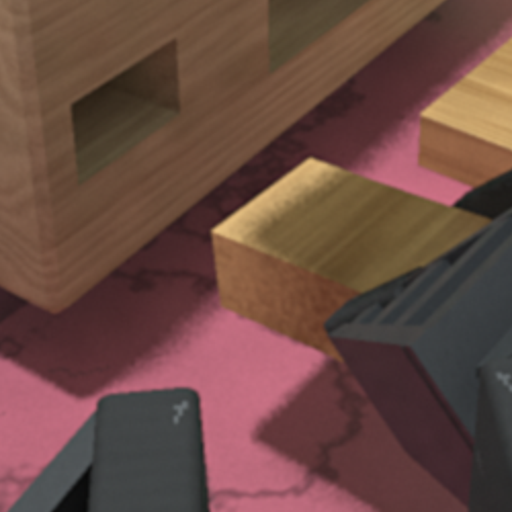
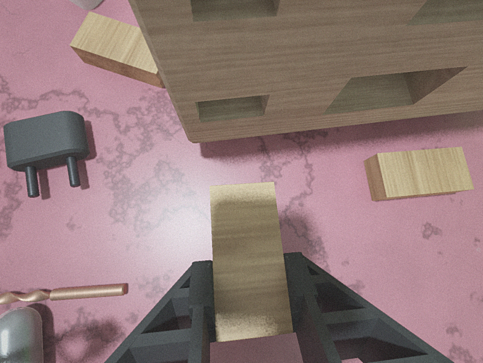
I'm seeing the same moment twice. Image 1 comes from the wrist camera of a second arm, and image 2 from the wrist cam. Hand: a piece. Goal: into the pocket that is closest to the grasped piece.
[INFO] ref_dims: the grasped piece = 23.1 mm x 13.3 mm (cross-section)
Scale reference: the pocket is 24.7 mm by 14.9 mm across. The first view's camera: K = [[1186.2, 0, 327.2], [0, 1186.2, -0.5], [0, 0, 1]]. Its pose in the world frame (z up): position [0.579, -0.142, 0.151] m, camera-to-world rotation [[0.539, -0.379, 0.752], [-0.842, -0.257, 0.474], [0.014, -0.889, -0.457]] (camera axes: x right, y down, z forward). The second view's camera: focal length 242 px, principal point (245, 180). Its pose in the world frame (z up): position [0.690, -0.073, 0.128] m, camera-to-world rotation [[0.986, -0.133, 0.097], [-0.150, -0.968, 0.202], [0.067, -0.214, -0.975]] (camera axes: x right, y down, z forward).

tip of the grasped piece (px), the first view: (265, 229)
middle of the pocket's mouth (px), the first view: (129, 109)
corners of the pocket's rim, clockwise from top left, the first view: (70, 104), (176, 37), (180, 113), (78, 186)
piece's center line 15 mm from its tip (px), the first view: (345, 261)
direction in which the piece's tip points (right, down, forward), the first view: [-0.80, -0.19, 0.57]
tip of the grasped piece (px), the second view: (241, 188)
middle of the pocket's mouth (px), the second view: (232, 109)
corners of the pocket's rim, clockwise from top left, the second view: (195, 102), (269, 94), (263, 115), (200, 122)
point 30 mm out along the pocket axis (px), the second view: (245, 191)
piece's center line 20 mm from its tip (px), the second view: (245, 242)
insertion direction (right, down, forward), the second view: [-0.15, -0.97, 0.20]
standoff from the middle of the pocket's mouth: 27 mm
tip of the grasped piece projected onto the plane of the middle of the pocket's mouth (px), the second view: (231, 124)
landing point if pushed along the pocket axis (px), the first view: (132, 172)

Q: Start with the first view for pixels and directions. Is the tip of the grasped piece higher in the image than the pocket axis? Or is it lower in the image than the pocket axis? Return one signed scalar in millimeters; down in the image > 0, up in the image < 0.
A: +9

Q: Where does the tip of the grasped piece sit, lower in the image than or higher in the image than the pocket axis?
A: lower

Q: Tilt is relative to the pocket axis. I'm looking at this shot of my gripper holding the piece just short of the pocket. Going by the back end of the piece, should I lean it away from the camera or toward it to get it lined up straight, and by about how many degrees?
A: Away from the camera, 7°

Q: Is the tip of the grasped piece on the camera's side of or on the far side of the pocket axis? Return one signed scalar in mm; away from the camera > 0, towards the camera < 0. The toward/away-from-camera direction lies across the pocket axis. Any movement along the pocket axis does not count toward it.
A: +8

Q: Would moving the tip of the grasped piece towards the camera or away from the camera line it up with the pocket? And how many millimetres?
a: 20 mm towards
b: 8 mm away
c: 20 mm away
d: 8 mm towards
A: d

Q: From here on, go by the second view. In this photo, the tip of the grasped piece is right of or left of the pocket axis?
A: left
